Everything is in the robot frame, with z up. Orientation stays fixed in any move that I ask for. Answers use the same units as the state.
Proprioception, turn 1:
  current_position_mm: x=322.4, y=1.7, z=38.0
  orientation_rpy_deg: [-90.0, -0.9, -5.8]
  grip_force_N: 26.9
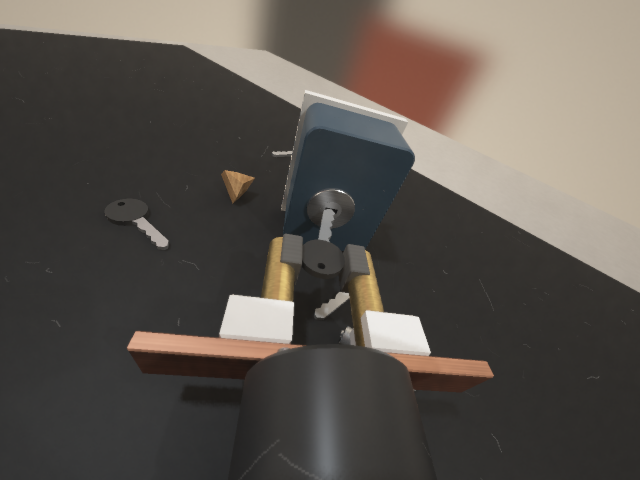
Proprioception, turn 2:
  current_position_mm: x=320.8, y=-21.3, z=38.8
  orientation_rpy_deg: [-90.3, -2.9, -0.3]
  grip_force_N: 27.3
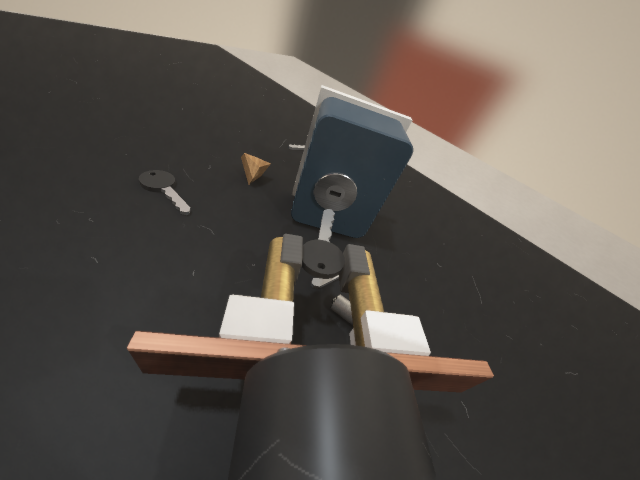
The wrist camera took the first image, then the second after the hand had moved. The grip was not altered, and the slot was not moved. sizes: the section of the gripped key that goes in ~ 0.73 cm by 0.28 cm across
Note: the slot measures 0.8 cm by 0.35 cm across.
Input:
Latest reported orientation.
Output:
[-90.3, -2.9, -0.3]
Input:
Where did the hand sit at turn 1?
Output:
x=322.4, y=1.7, z=38.0
